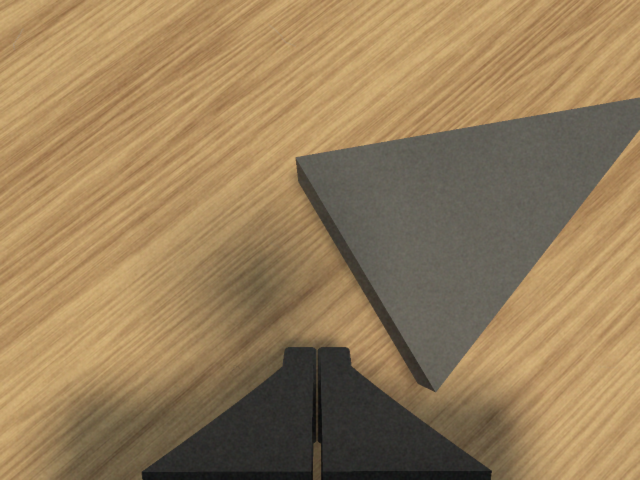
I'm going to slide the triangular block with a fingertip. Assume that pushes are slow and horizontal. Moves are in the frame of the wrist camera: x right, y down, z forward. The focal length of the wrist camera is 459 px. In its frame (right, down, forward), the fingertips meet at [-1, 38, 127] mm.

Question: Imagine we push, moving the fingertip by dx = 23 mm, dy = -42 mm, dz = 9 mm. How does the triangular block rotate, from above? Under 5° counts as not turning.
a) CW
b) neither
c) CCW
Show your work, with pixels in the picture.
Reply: The push goes from [317, 376] to [393, 225].
In the picture, it goes mostly up.
The center of mass is at [458, 216].
The push's line passes left of the center of mass.
Pushing up, left of the center of mass, turns it clockwise.
Answer: a

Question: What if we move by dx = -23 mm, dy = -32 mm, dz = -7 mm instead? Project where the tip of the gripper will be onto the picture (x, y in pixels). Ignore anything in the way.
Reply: [227, 263]
